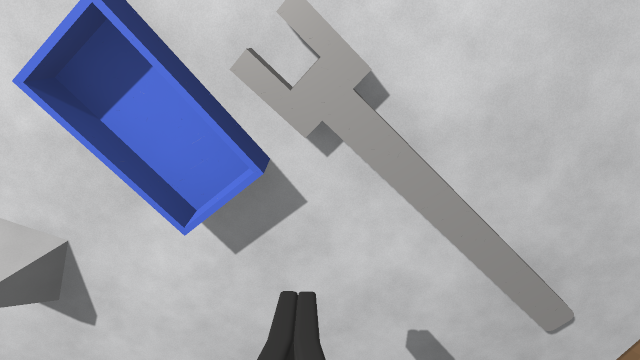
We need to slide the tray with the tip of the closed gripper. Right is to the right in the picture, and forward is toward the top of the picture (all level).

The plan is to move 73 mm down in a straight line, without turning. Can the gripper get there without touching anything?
Yes.
